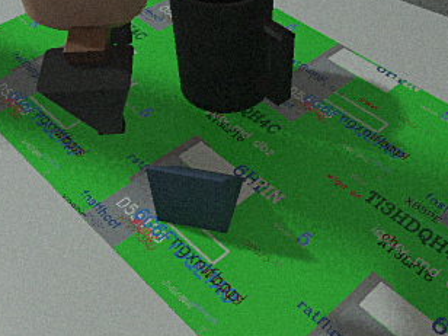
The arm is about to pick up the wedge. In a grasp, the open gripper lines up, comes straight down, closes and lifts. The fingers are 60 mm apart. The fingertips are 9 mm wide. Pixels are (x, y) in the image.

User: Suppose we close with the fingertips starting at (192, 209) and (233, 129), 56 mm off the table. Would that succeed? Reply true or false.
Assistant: false
